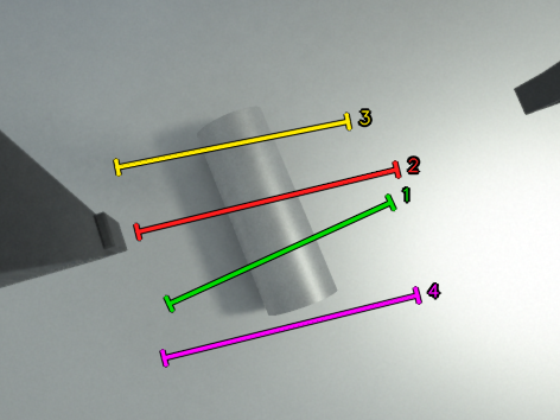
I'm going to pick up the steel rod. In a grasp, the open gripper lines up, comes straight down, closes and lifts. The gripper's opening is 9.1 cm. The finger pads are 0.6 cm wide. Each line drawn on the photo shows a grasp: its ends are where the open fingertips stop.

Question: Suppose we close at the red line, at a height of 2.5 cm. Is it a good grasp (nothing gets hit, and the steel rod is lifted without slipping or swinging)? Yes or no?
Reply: No
